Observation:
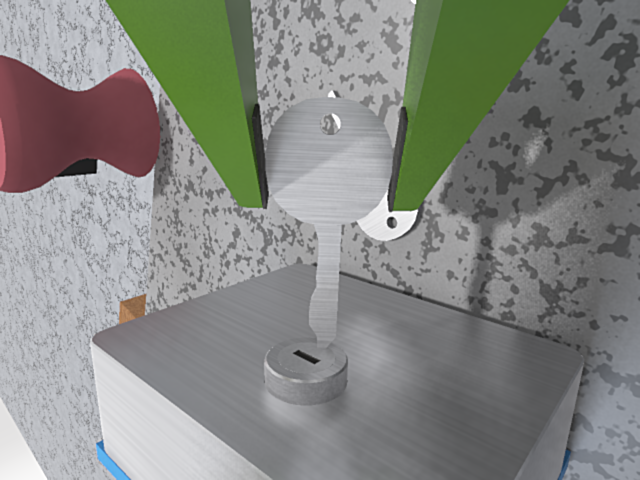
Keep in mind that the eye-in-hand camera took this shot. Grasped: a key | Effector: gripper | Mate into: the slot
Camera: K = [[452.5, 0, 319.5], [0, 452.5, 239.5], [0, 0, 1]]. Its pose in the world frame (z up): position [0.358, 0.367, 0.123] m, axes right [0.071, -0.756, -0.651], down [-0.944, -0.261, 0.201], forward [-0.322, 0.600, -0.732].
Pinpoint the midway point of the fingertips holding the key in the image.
(327, 203)

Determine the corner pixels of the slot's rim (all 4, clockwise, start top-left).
(292, 353), (298, 349), (321, 360), (314, 364)

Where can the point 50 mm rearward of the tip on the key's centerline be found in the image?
(330, 111)

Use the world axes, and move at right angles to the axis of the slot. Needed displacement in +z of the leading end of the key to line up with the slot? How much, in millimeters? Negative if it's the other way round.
+5.2

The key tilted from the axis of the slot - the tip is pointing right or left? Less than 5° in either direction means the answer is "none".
none

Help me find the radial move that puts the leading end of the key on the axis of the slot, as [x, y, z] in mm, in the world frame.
[0.0, -0.3, 5.2]

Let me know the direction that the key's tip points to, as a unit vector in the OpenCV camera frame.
[-0.04, 0.96, 0.27]

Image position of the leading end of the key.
(321, 346)

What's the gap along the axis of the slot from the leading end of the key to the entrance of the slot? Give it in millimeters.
0.2 mm

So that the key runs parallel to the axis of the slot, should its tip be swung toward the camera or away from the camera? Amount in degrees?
Away, 1°

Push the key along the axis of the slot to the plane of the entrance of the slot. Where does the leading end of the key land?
(321, 347)

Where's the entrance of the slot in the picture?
(306, 357)

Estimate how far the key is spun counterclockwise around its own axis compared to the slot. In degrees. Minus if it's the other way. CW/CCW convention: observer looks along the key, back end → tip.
+39

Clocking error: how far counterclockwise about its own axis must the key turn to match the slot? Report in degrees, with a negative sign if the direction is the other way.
-39

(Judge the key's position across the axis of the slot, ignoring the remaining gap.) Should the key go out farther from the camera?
No

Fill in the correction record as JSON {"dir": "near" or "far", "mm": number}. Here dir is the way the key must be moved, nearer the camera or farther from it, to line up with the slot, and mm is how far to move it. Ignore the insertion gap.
{"dir": "near", "mm": 4.2}

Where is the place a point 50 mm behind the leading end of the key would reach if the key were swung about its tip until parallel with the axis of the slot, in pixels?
(327, 111)

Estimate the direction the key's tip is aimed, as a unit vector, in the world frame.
[-1.00, -0.06, 0.02]
